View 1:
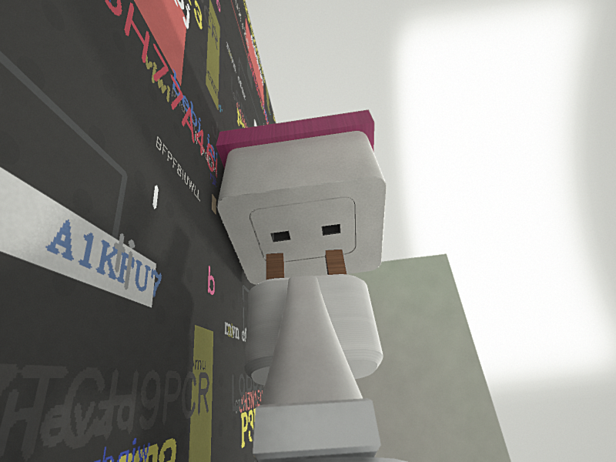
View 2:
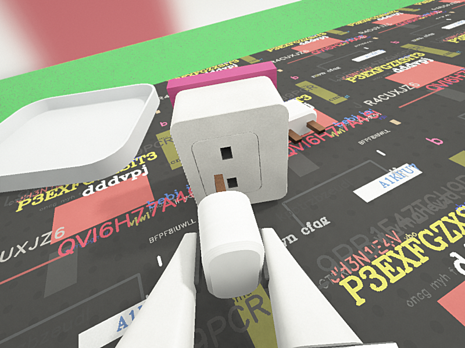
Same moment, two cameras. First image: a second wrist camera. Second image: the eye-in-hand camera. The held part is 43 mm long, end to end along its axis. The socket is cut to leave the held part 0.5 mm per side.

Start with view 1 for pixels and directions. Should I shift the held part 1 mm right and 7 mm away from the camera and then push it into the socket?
Not yet. Tilt the held part's tail end 4.2° towards the camera, pivoting on its tip. Roll it 6.7° counterclockwise, as seen from its tail end. Then make that move, and guide it straight in.
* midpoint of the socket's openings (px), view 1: [305, 233]
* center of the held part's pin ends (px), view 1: [304, 253]
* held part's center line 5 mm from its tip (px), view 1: [305, 264]
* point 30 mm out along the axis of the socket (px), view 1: [310, 291]
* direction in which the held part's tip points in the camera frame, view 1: [-0.08, -0.76, 0.65]
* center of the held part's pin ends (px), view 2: [219, 194]
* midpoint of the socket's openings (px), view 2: [229, 168]
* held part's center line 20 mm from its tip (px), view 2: [225, 226]
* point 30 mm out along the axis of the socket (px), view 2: [235, 210]
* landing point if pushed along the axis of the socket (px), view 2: [217, 172]
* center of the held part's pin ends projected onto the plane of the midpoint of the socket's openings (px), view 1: [301, 222]
